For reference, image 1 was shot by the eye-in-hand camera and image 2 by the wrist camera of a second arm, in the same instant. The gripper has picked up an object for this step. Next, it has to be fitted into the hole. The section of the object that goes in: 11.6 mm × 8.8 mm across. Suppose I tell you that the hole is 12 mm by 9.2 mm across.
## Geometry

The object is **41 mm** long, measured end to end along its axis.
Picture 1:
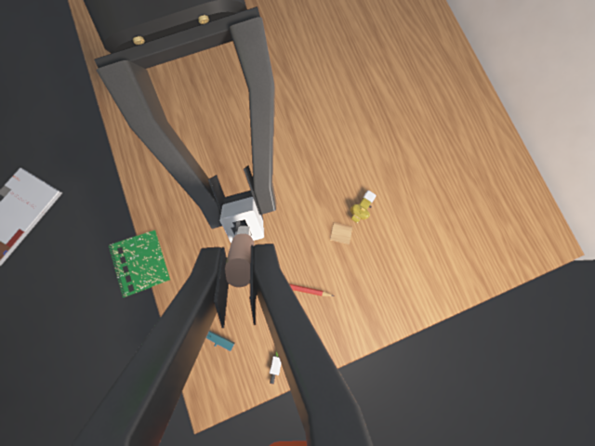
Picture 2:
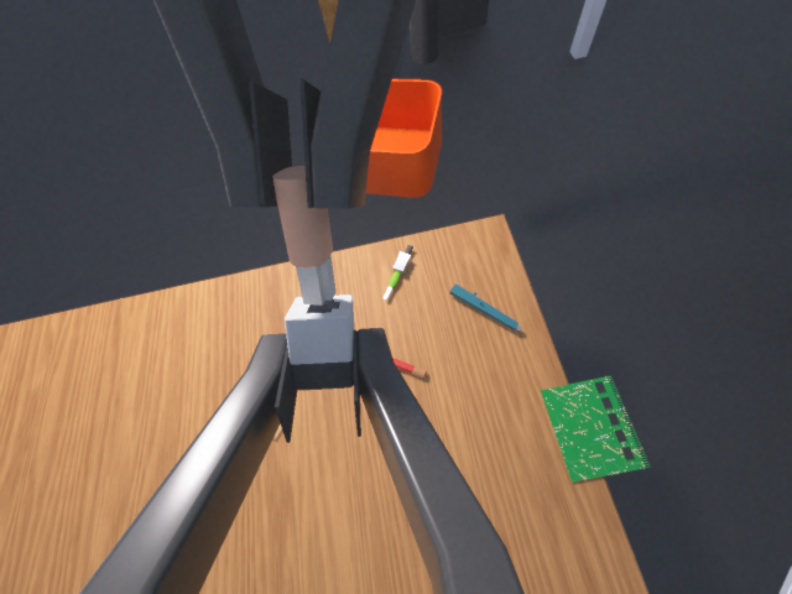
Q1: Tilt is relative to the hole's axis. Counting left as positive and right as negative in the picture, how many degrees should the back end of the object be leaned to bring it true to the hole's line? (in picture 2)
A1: -3.7°
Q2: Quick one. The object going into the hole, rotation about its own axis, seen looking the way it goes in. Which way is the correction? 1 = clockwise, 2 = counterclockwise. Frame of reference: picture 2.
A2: 2
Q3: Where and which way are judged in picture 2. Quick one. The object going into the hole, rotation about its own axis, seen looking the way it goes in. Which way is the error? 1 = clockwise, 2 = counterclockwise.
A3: 1
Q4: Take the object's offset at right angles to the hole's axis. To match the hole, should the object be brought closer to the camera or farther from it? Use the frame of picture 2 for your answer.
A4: Closer
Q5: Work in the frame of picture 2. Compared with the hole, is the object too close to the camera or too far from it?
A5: Too far
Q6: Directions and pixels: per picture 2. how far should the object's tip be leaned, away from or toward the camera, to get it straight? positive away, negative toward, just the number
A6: -13.0°
